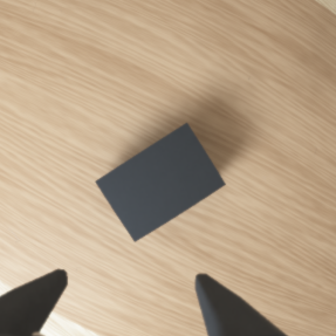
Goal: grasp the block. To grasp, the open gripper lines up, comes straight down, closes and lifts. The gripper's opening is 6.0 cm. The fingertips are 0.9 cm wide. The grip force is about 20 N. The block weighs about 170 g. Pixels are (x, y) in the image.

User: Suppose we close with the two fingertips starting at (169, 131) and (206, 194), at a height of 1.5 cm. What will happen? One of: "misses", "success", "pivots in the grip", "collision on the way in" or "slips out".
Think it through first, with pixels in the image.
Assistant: Way in: clear.
The fingers overlap it by 2.7 cm from their tips.
Width at the pads: 5.4 cm
Once gripped, the pads press on it head-on.
Weight: about 170 g
Center of mass: (160, 181), 2.7 cm horizontally from the middle of where it's gripped
The pads can hold that.
Answer: success
